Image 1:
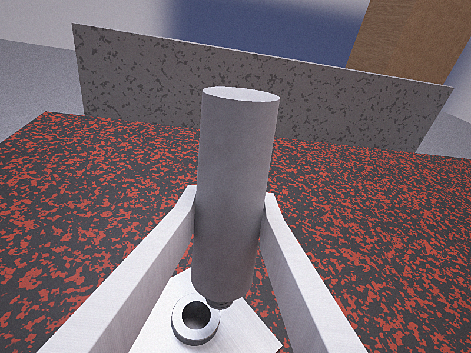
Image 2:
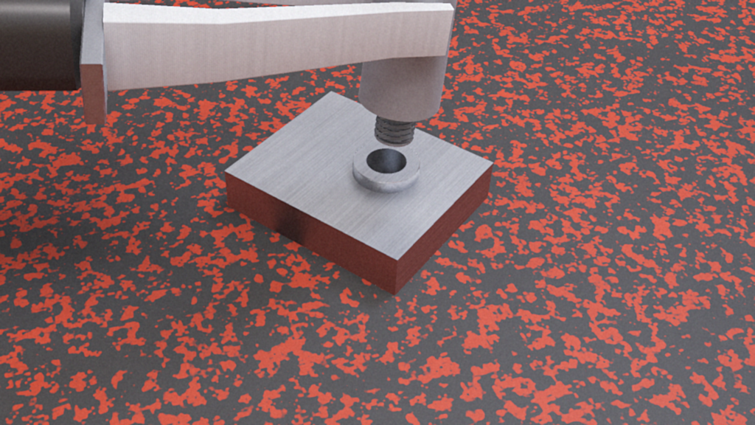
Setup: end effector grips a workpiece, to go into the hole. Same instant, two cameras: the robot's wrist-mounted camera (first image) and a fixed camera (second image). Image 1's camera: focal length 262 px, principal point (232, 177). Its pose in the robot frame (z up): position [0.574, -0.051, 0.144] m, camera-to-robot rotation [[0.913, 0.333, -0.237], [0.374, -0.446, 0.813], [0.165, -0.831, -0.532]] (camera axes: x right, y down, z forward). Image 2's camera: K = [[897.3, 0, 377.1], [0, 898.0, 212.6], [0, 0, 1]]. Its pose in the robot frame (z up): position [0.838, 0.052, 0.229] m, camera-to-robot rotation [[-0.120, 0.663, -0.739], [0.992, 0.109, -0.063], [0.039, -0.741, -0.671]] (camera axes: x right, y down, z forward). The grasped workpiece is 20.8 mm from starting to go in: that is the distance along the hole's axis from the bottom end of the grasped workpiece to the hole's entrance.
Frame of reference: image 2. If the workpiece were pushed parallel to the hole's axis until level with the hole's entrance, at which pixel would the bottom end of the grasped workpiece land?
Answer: (390, 177)
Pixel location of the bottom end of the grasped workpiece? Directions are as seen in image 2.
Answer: (393, 137)
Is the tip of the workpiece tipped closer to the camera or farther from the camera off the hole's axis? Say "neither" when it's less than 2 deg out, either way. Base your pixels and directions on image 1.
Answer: closer
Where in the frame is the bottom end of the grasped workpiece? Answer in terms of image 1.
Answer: (219, 297)
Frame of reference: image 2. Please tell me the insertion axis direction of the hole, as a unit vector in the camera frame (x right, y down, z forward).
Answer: [-0.04, 0.74, 0.67]
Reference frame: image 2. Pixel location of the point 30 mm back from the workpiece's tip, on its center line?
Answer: (403, 69)
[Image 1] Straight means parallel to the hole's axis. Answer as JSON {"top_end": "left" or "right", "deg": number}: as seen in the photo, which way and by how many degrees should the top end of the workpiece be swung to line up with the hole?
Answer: {"top_end": "right", "deg": 5}
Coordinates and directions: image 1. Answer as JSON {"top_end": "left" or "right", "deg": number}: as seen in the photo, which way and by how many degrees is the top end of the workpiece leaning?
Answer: {"top_end": "left", "deg": 5}
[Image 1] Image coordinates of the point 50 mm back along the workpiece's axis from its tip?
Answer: (227, 222)
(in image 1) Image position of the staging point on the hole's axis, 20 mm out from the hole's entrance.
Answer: (199, 294)
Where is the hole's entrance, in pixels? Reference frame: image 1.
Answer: (196, 314)
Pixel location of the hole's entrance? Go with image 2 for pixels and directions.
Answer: (386, 160)
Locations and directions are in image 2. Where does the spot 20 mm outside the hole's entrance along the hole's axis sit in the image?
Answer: (388, 122)
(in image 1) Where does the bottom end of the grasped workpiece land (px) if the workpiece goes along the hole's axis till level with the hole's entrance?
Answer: (214, 318)
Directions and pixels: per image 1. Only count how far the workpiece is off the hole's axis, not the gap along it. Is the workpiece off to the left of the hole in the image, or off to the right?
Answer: It's off to the right.
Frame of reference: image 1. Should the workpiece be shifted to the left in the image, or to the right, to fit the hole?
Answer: It should be shifted to the left.
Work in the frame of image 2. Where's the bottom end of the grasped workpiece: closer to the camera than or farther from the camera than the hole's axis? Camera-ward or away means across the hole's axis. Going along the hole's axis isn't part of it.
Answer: closer
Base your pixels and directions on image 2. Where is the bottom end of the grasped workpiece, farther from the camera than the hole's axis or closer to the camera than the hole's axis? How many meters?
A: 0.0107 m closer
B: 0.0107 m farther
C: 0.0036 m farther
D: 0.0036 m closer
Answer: A
